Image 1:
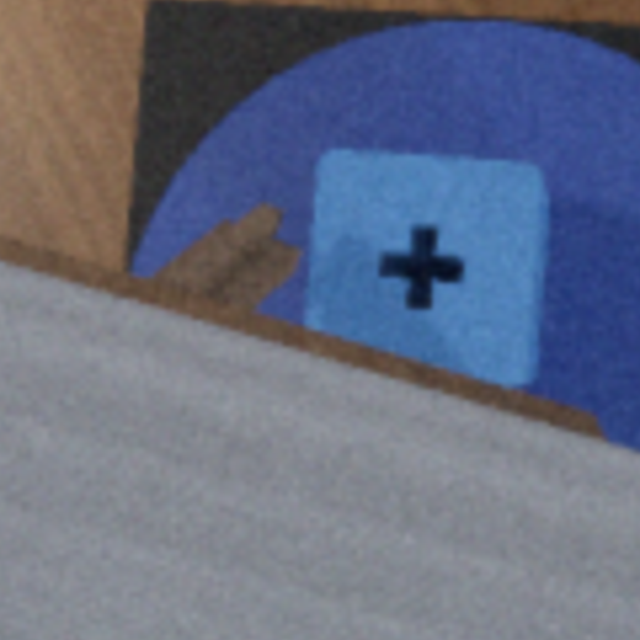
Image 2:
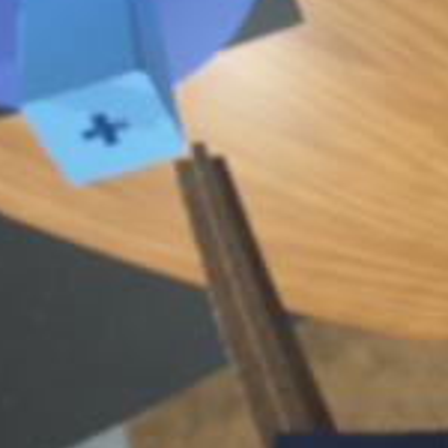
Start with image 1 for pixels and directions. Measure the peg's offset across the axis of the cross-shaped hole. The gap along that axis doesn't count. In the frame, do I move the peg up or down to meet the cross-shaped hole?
down
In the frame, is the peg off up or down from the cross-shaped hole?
up
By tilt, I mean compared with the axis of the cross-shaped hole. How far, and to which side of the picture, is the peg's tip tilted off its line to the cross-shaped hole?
7° to the right
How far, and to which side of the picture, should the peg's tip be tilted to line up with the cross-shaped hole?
7° to the left
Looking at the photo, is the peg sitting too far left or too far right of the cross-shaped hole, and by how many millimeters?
Too far left, 13.4 mm
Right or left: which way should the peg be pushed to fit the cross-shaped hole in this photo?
It should be pushed to the right.
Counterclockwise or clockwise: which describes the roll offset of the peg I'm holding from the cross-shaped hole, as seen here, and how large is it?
Clockwise, 18°.
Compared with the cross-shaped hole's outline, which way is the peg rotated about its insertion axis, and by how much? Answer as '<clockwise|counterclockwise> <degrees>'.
clockwise 18
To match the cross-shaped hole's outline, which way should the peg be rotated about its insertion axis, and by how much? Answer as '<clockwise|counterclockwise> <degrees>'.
counterclockwise 18
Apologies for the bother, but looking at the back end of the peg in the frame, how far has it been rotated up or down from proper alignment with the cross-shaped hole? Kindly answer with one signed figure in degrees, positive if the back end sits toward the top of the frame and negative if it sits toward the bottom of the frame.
-15°
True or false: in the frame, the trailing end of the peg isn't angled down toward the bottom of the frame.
False
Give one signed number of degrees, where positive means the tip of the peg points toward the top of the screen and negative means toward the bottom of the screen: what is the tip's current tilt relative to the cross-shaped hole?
15
